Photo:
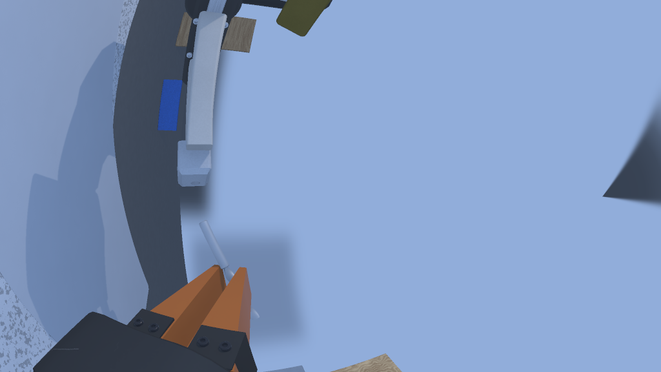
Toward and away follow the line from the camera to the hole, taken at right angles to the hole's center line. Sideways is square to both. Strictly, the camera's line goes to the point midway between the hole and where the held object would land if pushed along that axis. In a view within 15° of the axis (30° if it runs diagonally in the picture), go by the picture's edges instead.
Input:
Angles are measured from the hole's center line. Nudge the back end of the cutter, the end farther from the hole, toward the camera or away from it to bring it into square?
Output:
Toward the camera
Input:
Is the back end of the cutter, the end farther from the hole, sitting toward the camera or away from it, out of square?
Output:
Away from it
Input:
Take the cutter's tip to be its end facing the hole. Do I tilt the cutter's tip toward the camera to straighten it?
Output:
No.
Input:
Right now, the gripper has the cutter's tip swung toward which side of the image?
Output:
Left
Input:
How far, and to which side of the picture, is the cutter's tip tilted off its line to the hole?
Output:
19° to the left
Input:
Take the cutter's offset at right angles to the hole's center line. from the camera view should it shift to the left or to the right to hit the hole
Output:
to the left
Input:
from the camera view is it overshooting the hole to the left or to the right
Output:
to the right
